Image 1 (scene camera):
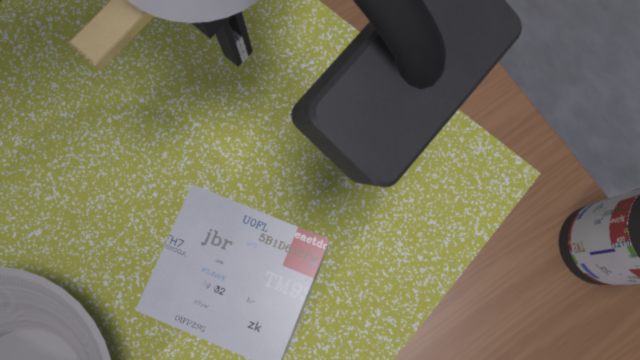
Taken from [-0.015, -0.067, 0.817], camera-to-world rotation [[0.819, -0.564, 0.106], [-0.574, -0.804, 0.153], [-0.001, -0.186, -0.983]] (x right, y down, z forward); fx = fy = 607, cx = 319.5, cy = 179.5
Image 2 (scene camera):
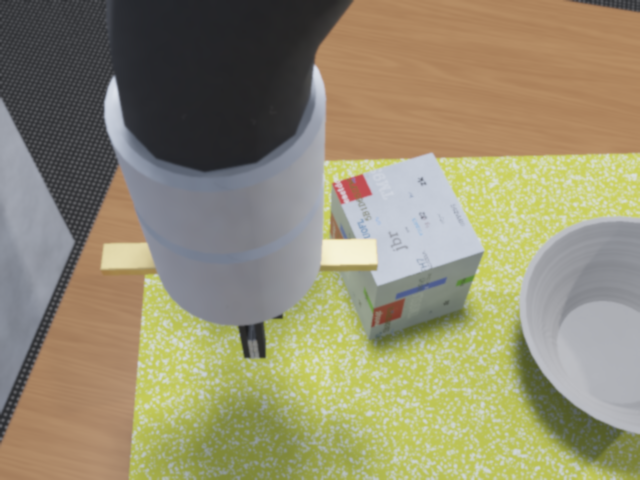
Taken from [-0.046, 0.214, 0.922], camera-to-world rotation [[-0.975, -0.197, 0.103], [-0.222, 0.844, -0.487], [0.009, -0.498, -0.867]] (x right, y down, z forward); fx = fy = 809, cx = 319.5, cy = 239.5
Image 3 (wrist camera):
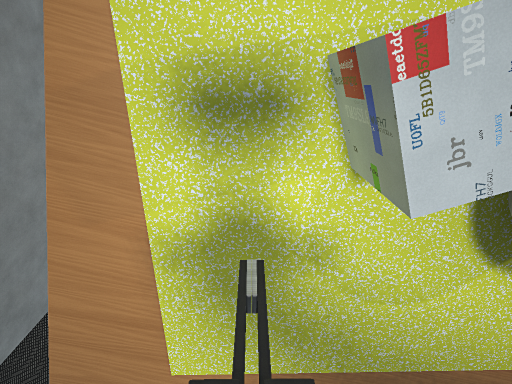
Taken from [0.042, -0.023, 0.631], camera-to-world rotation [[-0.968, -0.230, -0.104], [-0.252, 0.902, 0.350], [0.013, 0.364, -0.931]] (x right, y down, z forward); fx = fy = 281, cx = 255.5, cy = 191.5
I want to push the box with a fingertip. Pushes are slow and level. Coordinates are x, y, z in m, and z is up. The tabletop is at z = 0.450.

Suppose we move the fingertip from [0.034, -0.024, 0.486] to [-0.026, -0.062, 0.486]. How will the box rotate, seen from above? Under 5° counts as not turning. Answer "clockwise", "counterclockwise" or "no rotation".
clockwise
